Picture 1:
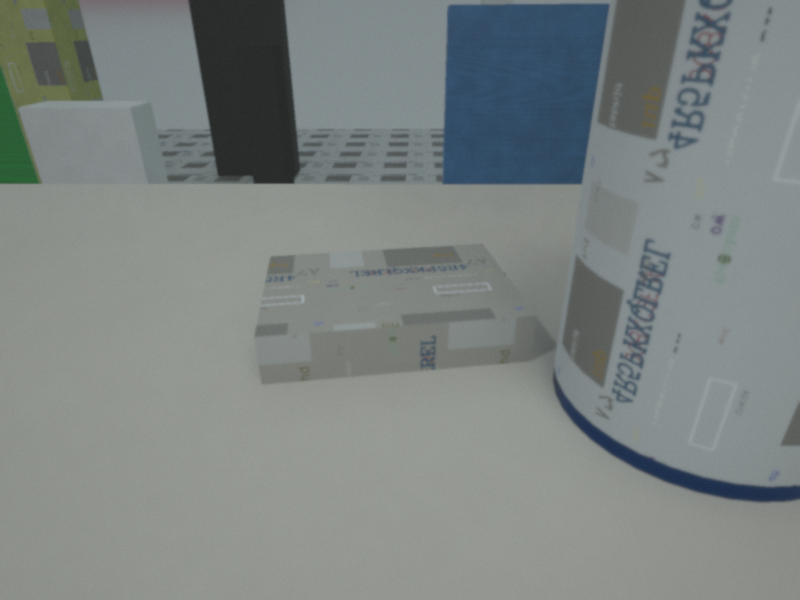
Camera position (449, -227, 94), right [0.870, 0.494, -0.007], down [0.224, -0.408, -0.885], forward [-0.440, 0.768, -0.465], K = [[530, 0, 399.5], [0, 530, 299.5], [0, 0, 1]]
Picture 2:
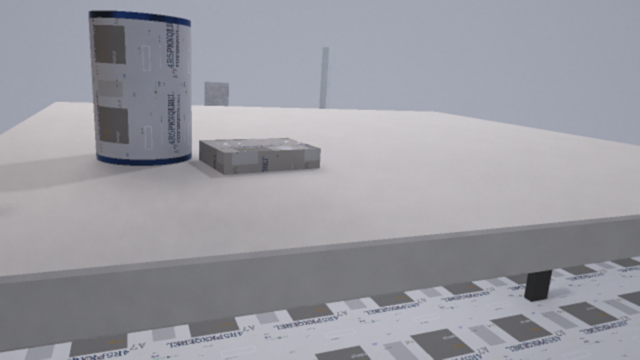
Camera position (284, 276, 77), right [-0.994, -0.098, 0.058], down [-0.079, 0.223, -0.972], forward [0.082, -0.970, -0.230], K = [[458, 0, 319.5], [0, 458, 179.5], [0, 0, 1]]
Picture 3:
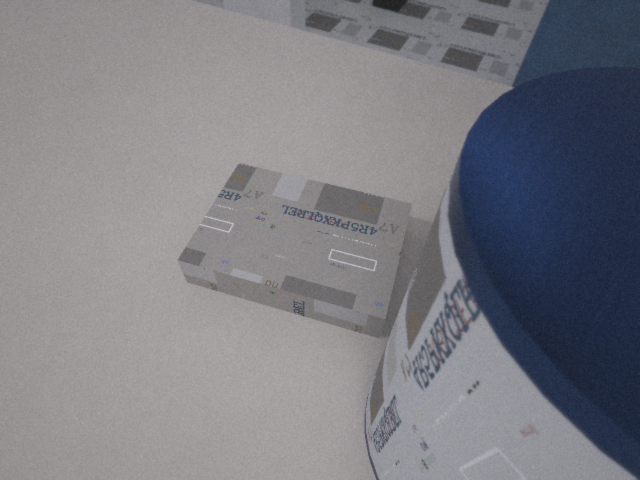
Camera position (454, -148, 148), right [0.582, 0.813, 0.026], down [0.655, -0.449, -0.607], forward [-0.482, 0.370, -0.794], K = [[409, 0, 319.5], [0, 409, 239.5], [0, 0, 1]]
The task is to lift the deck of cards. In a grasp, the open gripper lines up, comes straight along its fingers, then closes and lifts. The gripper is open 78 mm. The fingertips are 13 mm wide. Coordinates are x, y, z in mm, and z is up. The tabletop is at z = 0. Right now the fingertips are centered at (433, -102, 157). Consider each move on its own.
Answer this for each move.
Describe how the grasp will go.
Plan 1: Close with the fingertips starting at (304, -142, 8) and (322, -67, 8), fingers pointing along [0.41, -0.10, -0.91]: It slips out as the fingers close.
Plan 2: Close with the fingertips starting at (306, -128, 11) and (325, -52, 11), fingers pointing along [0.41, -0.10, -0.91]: It slips out as the fingers close.
